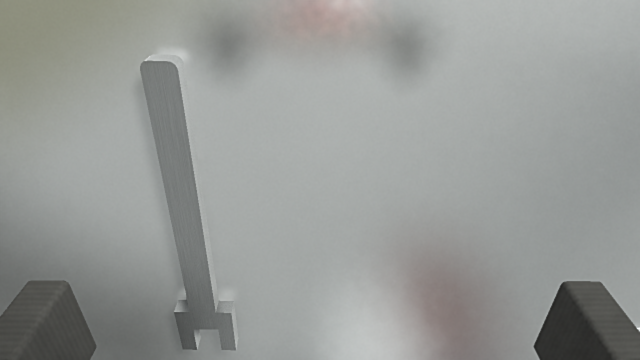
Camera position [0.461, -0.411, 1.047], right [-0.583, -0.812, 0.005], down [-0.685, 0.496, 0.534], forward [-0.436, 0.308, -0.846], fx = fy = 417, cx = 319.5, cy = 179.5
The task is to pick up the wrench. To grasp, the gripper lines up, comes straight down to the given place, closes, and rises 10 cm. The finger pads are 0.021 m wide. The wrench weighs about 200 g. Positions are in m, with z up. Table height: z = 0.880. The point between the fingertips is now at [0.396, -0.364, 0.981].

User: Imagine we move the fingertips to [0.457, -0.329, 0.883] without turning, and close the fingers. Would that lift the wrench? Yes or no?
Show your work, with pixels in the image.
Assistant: Open fingertips: [18, 69] and [292, 71]
Their height above the table: 0.003 m
Way in: clear.
The fingers overlap it by 0.006 m from their tips.
Width at the pads: 0.014 m
Once gripped, the pads press on it head-on.
Weight: about 200 g
Center of mass: [193, 245], 0.089 m horizontally from the middle of where it's gripped
The pads can hold that.
Answer: Yes
